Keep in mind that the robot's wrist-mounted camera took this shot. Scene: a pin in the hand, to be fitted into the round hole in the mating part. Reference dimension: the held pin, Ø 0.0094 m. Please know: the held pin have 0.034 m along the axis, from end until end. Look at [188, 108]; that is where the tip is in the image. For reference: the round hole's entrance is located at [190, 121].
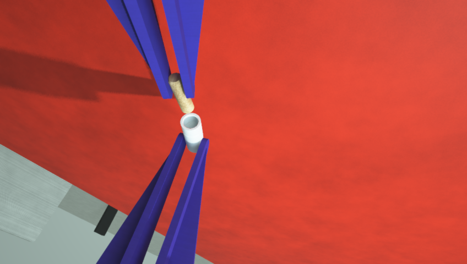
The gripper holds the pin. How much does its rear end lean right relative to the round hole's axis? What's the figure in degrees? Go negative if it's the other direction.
-7

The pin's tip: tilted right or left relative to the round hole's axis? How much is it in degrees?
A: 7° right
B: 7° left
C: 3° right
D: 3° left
A

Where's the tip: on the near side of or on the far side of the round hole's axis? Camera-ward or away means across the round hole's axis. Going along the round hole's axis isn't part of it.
Far side

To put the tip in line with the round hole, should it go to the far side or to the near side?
Near side

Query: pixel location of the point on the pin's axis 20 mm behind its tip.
[180, 91]

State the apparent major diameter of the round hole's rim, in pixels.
15

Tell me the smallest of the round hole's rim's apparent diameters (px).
13

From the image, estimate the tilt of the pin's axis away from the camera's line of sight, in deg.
36

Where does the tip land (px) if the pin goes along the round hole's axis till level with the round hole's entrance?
[190, 117]

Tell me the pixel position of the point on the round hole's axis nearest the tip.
[188, 112]

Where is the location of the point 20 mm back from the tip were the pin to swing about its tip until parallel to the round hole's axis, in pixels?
[184, 91]
